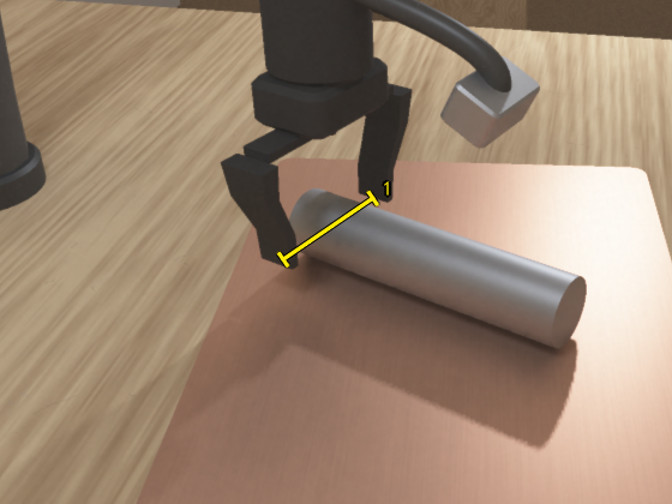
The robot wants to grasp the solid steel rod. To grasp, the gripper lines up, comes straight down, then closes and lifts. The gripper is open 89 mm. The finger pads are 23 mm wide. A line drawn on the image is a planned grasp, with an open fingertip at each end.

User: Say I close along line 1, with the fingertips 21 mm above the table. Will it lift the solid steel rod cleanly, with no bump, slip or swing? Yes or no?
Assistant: No
